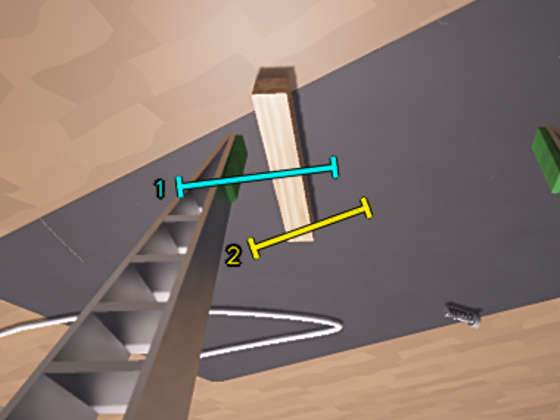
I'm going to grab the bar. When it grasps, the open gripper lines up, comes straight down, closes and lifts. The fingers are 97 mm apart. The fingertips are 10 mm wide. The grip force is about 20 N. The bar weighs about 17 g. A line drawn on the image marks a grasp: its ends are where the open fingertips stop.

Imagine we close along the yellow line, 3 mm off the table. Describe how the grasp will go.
It slips out as the fingers close.
